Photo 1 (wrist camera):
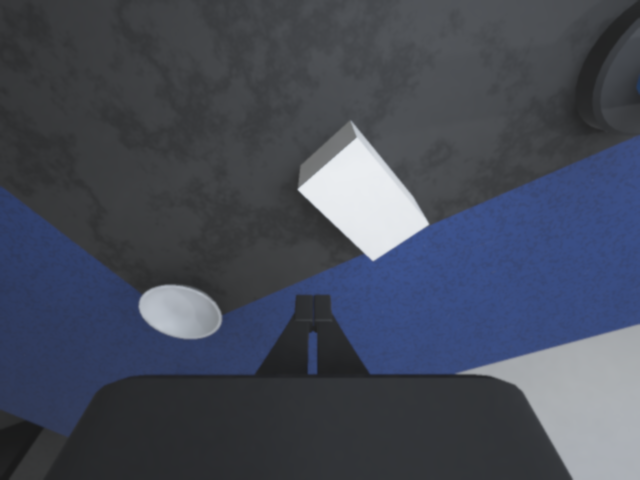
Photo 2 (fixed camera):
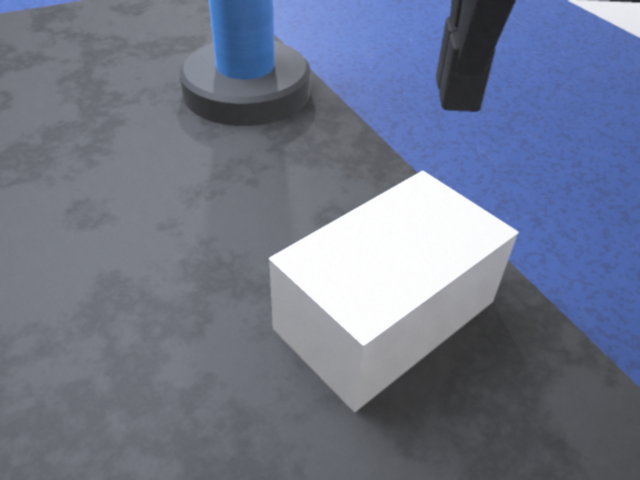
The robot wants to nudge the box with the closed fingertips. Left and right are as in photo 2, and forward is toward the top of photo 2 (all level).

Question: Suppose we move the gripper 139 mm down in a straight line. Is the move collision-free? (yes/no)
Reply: no
